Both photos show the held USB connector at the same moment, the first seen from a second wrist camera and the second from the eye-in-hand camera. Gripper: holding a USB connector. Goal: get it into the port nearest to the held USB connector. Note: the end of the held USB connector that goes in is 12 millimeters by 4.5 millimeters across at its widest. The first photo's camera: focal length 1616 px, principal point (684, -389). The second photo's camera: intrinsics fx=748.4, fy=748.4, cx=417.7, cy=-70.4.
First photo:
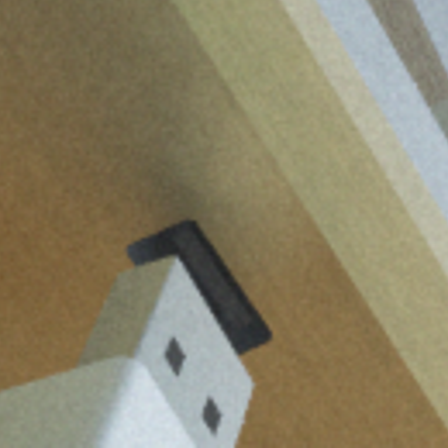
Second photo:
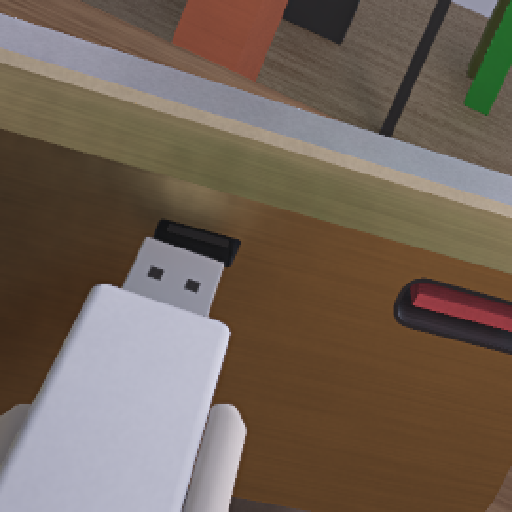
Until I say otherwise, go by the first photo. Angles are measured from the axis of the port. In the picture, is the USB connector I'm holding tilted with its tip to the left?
No

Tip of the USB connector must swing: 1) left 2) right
1

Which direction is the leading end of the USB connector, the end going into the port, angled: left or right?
right

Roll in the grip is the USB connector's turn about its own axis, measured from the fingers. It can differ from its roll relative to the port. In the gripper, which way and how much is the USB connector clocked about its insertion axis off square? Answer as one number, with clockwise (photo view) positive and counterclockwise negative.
25°

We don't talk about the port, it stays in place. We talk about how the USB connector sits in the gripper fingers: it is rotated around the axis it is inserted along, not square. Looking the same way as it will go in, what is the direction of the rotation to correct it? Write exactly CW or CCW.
CCW

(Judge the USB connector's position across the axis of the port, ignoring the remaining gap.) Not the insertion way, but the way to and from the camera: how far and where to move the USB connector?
1.5 mm farther from the camera

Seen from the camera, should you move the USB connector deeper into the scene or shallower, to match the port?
Deeper

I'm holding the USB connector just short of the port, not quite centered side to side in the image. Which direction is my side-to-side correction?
Rightward.

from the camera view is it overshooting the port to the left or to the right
to the left

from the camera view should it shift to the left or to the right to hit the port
to the right
